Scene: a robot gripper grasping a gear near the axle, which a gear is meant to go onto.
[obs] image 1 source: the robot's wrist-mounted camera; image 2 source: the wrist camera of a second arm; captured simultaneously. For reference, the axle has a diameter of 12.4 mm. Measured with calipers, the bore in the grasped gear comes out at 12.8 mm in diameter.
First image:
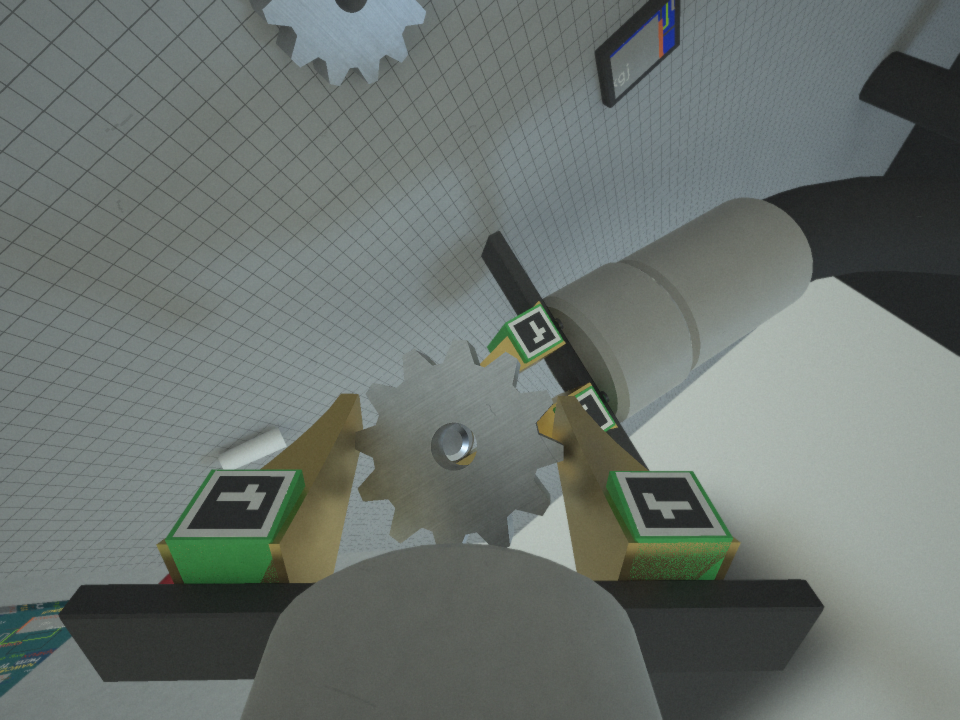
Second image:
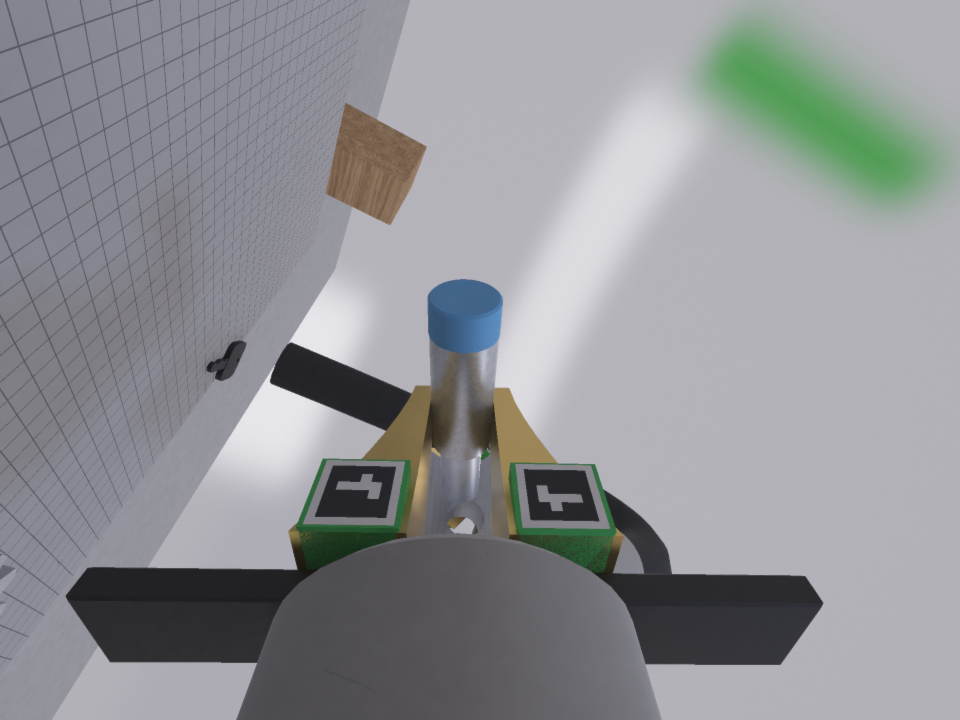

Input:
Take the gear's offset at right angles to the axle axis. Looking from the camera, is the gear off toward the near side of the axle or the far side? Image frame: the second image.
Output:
Near side
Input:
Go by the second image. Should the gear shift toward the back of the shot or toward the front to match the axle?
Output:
Toward the back
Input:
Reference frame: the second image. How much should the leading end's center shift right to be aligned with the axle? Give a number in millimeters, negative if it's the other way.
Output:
-2
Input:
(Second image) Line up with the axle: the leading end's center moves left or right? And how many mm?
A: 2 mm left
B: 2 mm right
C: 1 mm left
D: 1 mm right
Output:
A
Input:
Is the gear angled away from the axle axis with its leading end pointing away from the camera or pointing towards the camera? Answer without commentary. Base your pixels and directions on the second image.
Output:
towards
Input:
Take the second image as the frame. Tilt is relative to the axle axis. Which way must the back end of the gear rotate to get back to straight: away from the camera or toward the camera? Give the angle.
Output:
Toward the camera, 10°
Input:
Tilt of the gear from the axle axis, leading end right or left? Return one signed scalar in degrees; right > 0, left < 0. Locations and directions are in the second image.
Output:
5
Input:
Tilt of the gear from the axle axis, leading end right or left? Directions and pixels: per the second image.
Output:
right
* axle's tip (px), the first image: [449, 442]
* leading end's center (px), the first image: [463, 443]
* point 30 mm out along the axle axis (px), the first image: [447, 447]
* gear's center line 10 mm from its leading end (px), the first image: [456, 445]
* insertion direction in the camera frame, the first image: [-0.05, 0.15, 0.99]
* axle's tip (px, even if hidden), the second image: [459, 490]
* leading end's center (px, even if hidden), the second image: [465, 517]
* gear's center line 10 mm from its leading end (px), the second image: [462, 529]
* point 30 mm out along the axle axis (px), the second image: [458, 539]
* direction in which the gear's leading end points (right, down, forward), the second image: [0.14, -0.67, -0.73]
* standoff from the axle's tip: 10 mm
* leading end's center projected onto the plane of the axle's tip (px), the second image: [466, 500]
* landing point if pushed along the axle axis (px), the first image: [463, 442]
